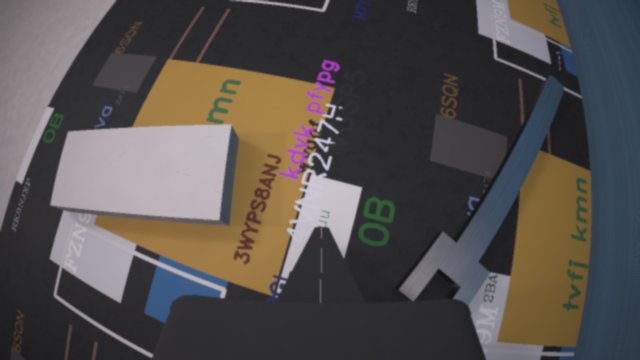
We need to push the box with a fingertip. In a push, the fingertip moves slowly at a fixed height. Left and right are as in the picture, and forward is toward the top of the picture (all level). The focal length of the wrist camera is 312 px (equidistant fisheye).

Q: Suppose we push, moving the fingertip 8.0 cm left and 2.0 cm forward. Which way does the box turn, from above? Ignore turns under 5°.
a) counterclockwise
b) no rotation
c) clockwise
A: b

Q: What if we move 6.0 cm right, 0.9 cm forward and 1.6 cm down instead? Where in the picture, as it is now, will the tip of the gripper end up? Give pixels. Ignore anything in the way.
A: (415, 218)

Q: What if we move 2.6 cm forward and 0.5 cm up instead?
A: (321, 184)
